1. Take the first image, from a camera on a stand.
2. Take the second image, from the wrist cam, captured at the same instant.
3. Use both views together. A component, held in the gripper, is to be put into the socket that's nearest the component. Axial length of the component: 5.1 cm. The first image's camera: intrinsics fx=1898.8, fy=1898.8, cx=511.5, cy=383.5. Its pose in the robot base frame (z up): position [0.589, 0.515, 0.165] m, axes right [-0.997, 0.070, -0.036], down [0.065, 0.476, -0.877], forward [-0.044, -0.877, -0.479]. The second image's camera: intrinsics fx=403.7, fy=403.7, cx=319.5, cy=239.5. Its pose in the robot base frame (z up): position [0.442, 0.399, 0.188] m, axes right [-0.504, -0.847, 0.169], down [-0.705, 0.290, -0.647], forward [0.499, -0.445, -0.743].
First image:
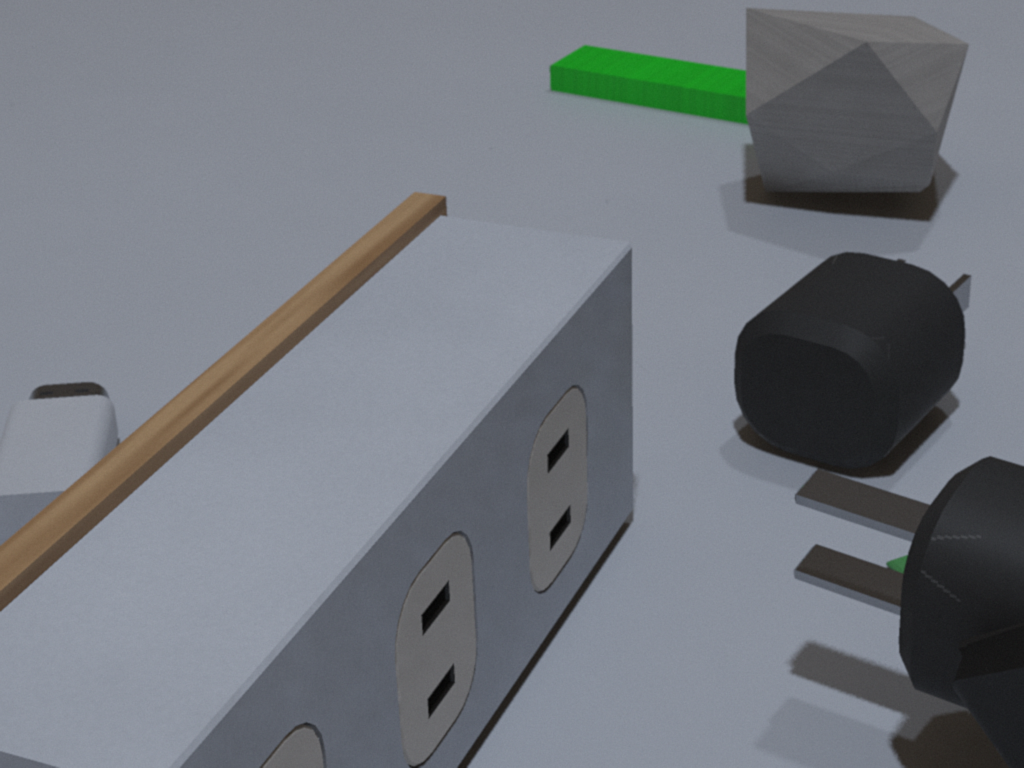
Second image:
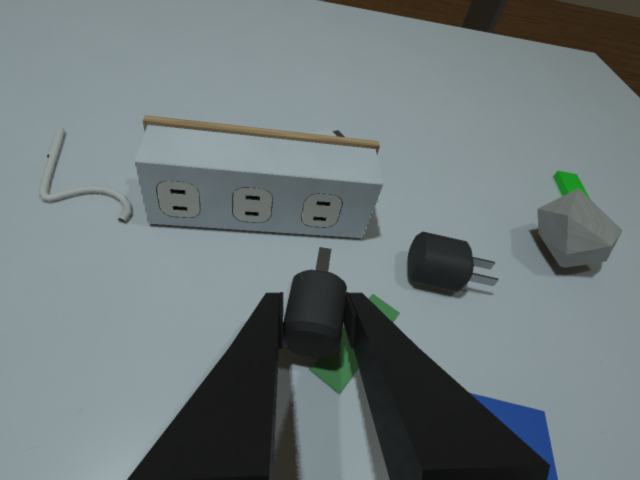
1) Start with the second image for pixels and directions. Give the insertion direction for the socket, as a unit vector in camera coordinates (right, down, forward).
[-0.06, -0.76, 0.65]
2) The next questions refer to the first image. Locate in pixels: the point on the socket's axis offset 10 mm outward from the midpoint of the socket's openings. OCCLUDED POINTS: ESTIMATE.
(626, 502)
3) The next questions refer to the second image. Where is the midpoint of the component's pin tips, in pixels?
(324, 255)
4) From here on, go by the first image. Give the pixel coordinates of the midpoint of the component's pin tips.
(803, 523)
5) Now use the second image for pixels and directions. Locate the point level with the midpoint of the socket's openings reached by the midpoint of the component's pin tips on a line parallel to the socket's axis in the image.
(320, 207)
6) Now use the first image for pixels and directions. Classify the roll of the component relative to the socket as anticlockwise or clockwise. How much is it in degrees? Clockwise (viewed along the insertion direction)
Anticlockwise, 6 deg
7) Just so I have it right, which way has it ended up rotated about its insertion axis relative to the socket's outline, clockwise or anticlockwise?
Anticlockwise
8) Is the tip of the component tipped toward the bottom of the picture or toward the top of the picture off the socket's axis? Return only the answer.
Up
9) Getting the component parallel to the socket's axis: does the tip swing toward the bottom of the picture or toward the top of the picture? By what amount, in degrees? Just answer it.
Down, 7 deg
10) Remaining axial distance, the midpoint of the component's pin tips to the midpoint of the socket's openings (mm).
35.6 mm
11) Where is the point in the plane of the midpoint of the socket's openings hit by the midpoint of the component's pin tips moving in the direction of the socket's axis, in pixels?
(555, 475)
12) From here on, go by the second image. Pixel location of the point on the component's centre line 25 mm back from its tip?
(317, 296)
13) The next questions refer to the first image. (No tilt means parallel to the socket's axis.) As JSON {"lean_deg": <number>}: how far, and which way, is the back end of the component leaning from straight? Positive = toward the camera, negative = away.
{"lean_deg": 8}
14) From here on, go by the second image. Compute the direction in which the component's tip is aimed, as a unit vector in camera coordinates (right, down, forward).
[0.13, -0.75, 0.65]
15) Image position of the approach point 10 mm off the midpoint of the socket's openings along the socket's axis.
(322, 223)
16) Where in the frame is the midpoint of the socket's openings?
(321, 211)
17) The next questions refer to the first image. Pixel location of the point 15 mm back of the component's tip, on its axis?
(908, 558)
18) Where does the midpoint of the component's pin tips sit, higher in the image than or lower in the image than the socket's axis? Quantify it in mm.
Higher, 1.8 mm
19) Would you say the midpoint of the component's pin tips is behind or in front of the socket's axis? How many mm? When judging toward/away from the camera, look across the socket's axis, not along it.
In front, 2.6 mm
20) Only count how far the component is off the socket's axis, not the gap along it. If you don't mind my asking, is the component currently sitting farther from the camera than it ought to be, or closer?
closer
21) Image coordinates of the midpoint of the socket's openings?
(559, 489)
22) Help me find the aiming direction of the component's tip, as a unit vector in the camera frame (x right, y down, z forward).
[-0.83, -0.27, 0.50]
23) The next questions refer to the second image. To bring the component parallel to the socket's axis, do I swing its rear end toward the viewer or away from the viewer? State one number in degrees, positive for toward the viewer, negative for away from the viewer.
-1
